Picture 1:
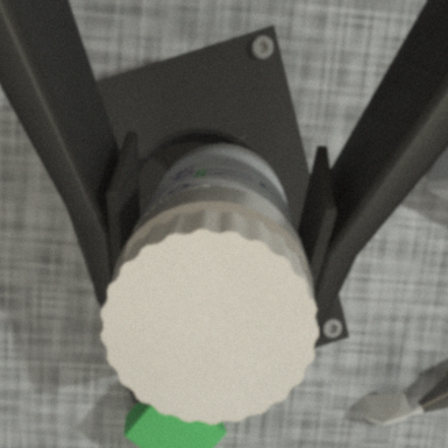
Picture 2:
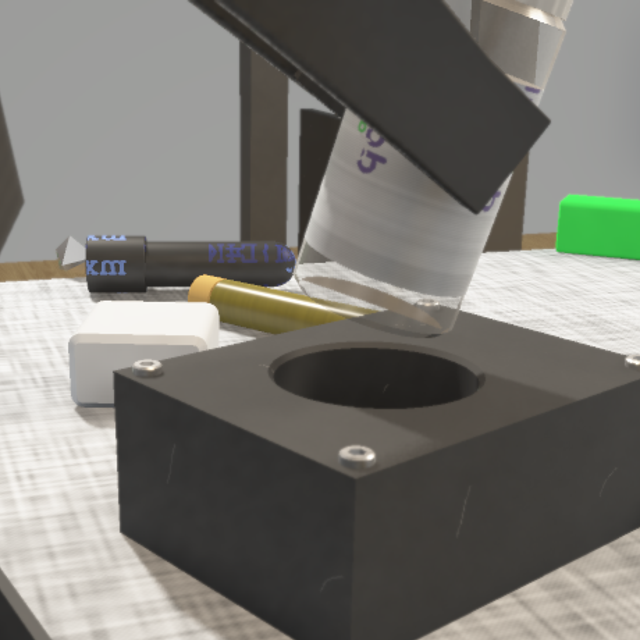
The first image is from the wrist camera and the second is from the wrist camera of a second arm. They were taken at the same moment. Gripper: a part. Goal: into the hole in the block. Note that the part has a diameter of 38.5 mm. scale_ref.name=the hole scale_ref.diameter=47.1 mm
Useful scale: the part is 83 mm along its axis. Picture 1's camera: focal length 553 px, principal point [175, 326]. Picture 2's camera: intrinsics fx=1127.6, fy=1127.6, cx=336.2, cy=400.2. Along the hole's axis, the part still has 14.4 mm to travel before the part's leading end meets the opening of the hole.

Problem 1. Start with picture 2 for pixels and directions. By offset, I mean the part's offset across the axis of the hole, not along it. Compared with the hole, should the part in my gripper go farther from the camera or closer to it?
It should go closer to the camera.
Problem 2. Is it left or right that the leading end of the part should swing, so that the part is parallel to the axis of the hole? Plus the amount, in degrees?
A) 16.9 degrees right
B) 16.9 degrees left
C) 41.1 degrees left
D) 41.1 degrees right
A
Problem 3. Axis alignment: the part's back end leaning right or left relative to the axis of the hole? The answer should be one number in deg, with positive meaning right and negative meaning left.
16.9
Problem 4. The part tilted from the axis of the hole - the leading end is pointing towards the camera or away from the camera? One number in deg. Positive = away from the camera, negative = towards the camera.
0.6
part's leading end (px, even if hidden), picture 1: [219, 209]
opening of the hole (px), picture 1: [199, 207]
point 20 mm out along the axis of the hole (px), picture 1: [206, 207]
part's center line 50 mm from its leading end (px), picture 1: [214, 266]
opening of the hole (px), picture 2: [376, 372]
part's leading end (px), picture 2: [370, 306]
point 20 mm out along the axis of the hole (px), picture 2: [379, 286]
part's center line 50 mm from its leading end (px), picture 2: [446, 91]
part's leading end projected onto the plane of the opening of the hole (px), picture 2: [368, 366]
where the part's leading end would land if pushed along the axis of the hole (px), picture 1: [213, 209]
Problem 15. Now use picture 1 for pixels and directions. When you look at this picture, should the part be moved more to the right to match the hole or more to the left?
left
